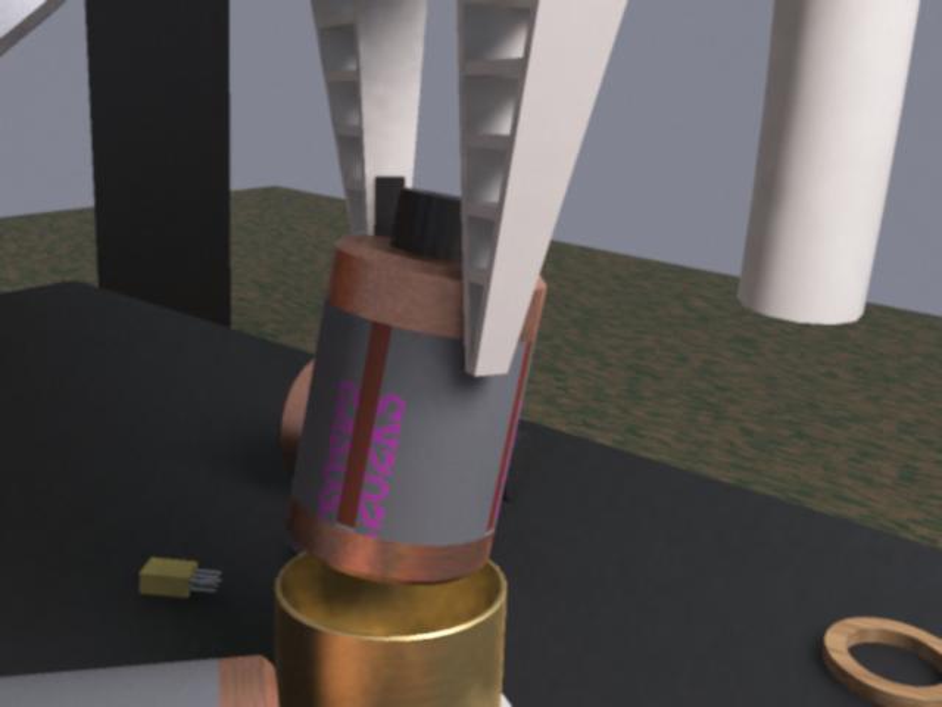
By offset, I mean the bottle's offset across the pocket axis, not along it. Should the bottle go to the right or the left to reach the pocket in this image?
The right
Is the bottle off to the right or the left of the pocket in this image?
The left
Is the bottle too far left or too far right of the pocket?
left
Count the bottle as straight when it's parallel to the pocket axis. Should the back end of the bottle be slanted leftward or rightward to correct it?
It should be slanted leftward.
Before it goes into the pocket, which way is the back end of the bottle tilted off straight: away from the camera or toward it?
The back end is tilted 1.7° away from the camera.
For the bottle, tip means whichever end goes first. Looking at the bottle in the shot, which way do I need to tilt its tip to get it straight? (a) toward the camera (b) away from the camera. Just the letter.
b
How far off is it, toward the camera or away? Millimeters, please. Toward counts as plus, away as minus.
-1.5 mm
